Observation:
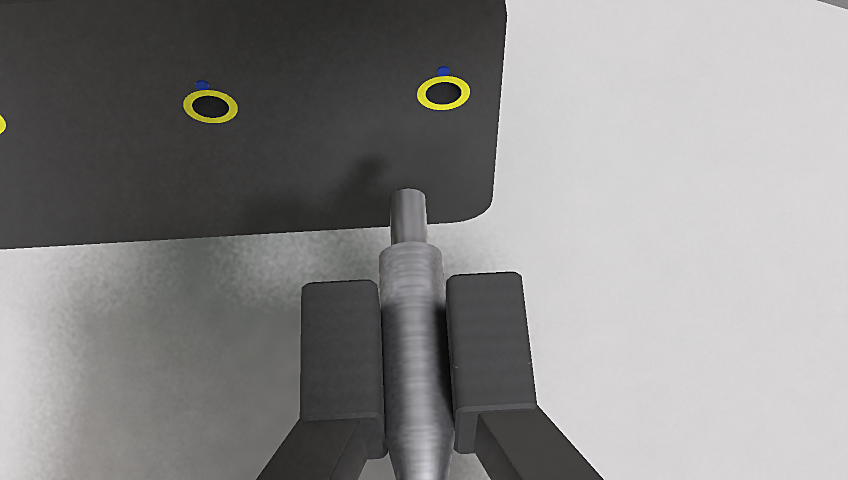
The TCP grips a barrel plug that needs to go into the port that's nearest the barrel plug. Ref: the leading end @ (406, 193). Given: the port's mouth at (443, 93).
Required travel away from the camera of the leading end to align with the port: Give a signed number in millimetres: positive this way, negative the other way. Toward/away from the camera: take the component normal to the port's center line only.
-1.6
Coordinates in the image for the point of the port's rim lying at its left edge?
(425, 94)
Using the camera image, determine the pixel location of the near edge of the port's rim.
(443, 81)
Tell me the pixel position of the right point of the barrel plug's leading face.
(419, 193)
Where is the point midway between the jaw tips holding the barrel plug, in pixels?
(413, 306)
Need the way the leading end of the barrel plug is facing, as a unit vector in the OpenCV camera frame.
[-0.06, -0.87, 0.49]
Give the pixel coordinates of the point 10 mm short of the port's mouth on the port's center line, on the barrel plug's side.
(447, 144)
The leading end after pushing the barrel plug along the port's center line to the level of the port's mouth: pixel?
(402, 102)
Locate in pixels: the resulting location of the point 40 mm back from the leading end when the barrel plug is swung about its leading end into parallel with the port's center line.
(420, 451)
